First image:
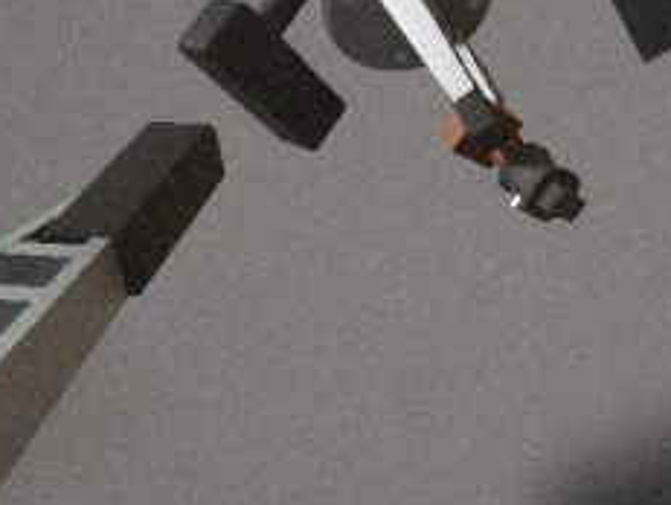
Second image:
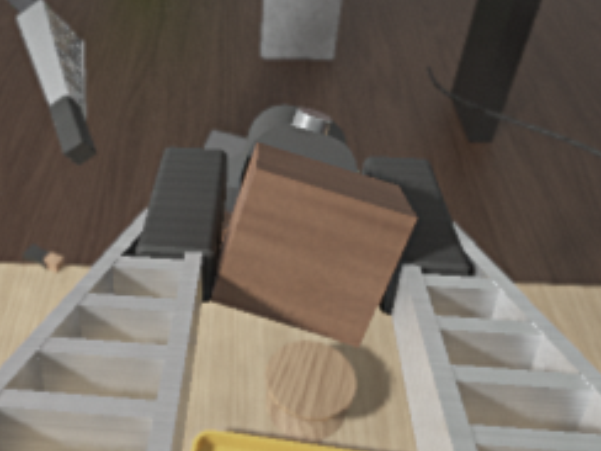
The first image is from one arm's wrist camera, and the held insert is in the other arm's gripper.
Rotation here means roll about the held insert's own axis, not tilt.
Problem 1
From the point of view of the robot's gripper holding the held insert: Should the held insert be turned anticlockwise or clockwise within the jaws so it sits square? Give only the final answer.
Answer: Anticlockwise
